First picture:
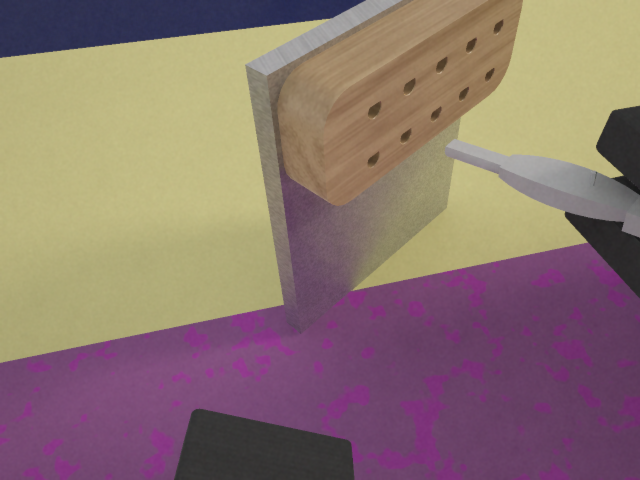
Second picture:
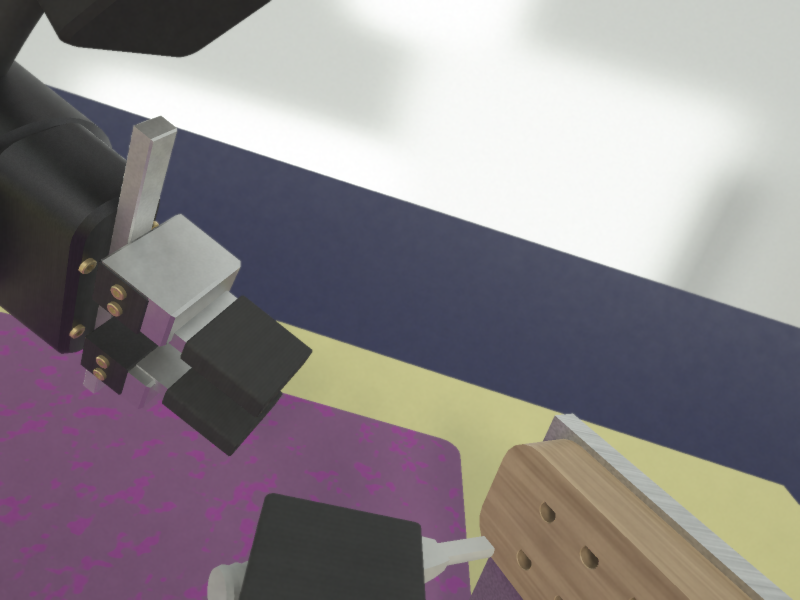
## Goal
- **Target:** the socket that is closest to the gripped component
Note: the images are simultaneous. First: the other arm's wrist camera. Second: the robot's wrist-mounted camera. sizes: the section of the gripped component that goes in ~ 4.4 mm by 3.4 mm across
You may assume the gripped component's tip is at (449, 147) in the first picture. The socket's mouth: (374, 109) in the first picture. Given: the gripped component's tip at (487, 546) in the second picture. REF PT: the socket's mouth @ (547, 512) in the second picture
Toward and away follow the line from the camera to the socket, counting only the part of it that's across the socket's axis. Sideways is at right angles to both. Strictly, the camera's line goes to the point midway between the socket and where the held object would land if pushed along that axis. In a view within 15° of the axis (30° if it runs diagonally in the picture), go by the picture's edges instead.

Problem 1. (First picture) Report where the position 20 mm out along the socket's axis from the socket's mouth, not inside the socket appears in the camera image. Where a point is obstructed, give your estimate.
(442, 142)

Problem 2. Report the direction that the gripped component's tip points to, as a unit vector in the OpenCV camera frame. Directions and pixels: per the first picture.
[-0.72, -0.38, 0.58]

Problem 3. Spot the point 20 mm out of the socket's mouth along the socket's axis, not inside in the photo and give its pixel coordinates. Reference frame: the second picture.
(484, 526)

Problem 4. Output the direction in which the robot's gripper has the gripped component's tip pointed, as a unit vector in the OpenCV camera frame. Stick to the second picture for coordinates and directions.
[0.77, 0.15, 0.62]

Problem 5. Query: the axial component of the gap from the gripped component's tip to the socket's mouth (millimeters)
20.4 mm

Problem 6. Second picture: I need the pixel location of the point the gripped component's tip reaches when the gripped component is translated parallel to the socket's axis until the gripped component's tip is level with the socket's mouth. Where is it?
(551, 529)

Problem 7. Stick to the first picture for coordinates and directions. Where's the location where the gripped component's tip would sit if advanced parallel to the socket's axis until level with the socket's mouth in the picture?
(382, 113)

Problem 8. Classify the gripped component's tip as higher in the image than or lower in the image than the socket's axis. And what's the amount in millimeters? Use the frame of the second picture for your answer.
lower, 3.9 mm

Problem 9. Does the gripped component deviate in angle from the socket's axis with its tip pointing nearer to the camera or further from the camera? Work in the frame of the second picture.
further

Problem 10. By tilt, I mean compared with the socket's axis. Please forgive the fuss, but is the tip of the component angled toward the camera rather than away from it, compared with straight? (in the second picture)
No

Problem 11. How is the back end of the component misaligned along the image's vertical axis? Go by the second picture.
Tilted up
